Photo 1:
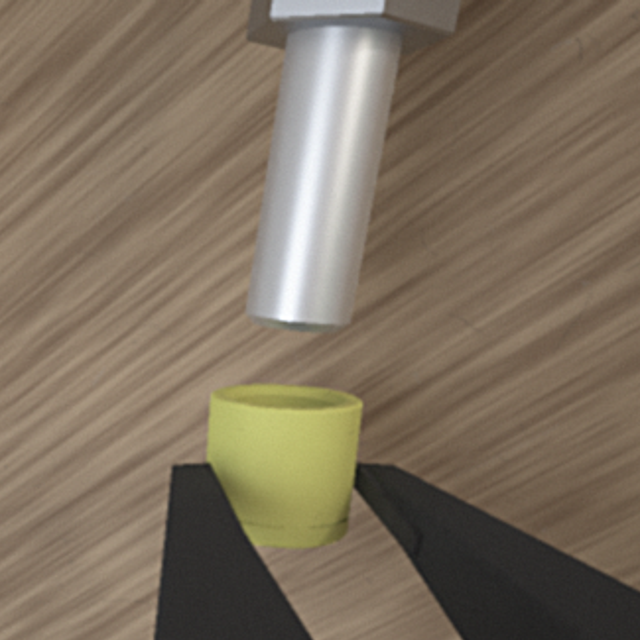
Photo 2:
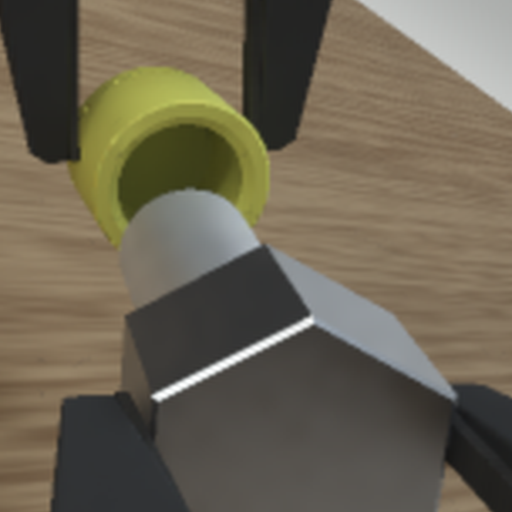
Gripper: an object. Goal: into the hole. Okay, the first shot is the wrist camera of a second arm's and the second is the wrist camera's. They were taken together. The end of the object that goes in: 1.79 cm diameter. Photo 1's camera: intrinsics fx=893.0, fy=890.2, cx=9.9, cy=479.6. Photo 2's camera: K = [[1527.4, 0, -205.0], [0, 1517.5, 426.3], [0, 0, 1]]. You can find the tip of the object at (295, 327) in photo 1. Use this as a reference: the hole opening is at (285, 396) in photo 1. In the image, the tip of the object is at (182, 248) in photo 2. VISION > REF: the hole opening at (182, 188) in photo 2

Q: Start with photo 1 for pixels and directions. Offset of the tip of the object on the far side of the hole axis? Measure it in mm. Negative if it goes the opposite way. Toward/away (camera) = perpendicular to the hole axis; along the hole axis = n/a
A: 5.7

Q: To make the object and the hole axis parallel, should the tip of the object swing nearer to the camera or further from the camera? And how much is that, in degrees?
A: further, 1 degree

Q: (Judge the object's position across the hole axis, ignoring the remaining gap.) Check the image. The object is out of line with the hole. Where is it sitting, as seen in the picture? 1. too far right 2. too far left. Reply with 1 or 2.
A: 1

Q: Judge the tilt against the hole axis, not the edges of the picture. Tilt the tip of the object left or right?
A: Right

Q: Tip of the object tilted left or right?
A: Left

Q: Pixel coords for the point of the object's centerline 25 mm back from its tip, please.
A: (319, 180)

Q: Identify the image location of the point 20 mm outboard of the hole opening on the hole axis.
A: (295, 279)

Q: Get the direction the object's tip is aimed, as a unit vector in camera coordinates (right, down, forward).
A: [-0.08, 0.96, 0.28]

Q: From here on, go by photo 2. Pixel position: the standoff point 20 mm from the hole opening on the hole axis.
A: (217, 229)

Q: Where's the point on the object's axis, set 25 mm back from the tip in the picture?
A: (214, 311)

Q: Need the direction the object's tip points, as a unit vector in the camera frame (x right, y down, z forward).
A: [0.07, -0.42, 0.90]

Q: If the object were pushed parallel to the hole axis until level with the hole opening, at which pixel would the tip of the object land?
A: (164, 223)

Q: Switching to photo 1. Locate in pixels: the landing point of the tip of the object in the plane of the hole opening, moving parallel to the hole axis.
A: (289, 390)

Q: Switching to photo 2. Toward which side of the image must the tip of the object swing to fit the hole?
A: Left

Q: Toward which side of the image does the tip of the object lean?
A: Right
